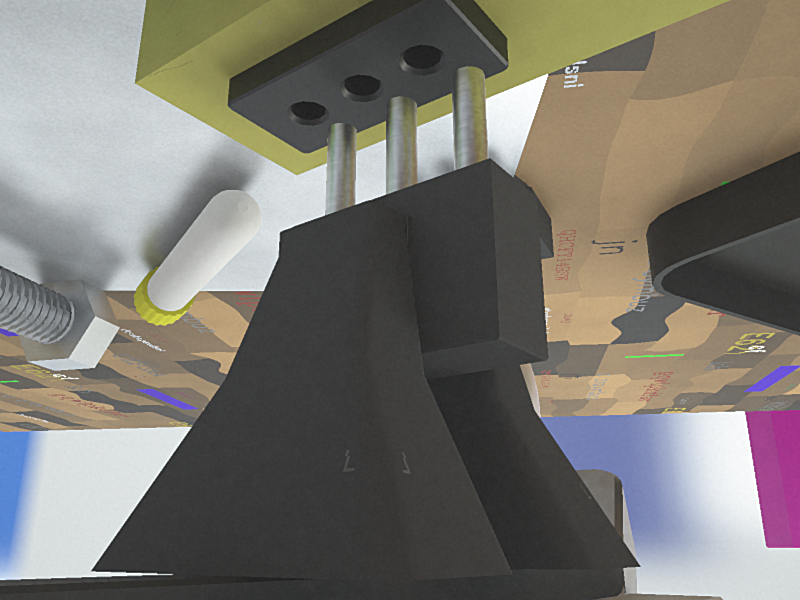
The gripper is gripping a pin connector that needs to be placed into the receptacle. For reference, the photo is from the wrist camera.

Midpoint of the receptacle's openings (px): (362,88)
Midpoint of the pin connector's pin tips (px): (401,105)
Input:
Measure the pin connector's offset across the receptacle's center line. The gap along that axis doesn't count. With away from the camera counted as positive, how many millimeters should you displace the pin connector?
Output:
4.9 mm
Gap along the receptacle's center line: 6.4 mm
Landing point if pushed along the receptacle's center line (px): (401,70)
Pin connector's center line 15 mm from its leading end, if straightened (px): (401,192)
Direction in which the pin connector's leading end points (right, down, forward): [0.00, -0.95, 0.32]
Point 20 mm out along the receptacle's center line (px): (360,198)
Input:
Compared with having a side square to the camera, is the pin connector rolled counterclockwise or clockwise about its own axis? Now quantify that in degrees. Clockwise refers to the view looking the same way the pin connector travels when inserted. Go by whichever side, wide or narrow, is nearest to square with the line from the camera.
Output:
Counterclockwise, 36°
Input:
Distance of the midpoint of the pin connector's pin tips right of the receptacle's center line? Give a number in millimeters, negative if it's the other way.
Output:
6.3
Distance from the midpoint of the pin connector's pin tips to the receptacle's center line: 8.0 mm
